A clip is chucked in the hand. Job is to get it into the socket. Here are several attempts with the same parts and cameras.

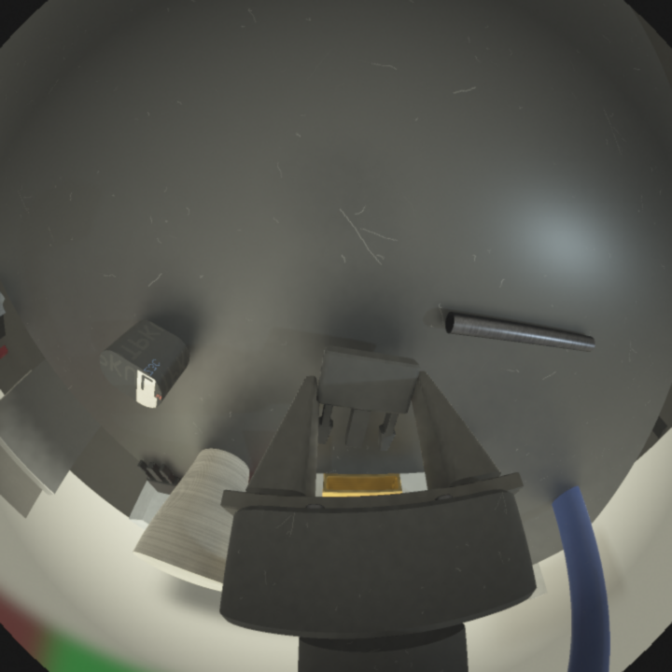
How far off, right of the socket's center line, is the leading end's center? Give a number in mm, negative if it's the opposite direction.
-8

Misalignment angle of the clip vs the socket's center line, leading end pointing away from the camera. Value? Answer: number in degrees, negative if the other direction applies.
-17
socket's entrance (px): [362, 483]

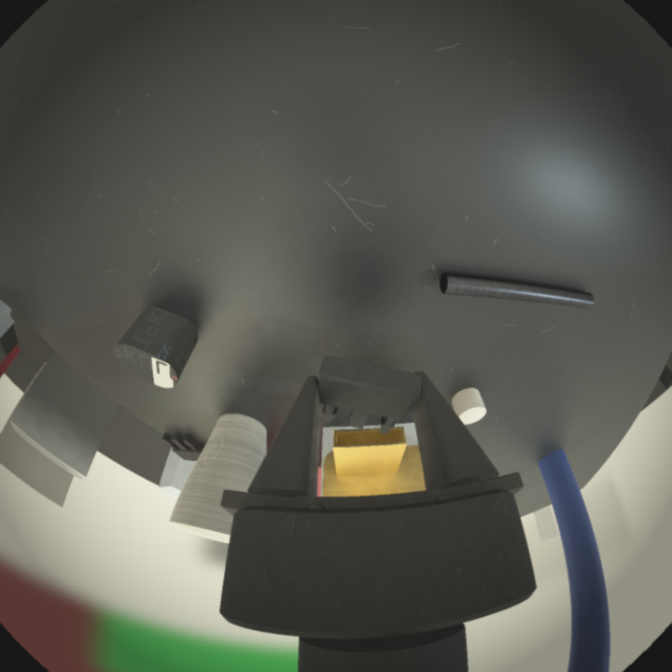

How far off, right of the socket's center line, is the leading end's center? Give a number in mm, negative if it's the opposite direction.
-7

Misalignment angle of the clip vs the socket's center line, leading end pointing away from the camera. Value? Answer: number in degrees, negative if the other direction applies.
7
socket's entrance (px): [369, 437]

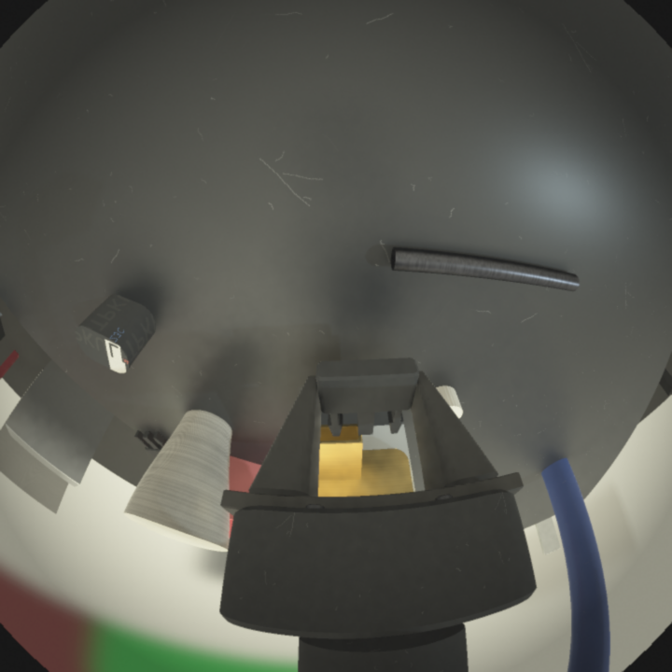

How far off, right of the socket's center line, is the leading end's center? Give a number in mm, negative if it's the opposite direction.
21

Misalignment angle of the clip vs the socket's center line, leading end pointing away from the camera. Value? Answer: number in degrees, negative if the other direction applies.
0
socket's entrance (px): [321, 433]
